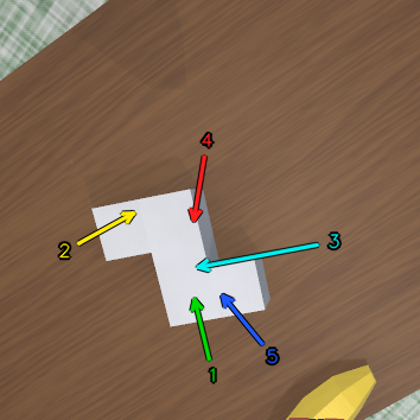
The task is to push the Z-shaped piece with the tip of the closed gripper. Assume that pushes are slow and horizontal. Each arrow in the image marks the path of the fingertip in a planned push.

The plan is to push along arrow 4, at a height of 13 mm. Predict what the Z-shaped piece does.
It slides along with almost no turn.
